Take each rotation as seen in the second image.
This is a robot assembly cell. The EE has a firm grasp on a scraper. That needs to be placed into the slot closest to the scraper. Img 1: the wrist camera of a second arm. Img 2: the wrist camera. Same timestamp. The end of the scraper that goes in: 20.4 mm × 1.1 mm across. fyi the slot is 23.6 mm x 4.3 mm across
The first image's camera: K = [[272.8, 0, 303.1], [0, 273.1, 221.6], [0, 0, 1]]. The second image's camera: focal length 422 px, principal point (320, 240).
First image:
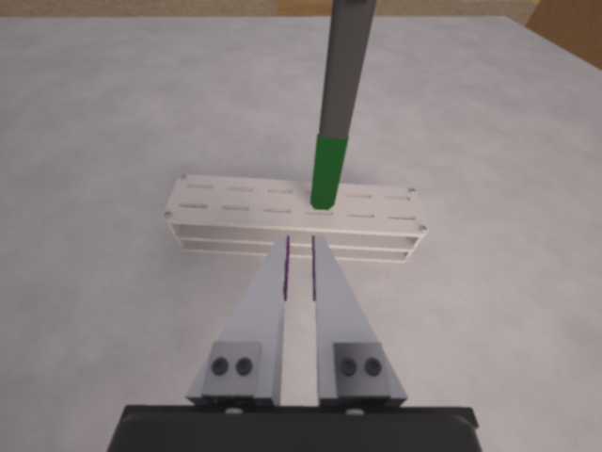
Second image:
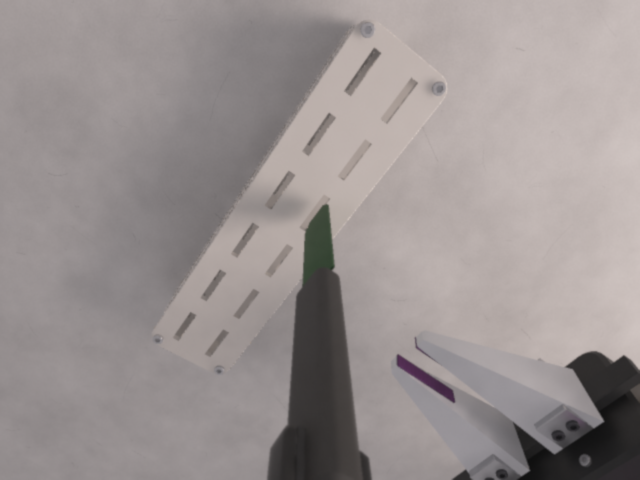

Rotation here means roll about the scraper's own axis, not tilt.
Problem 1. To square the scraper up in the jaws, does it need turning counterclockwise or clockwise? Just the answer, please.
Counterclockwise
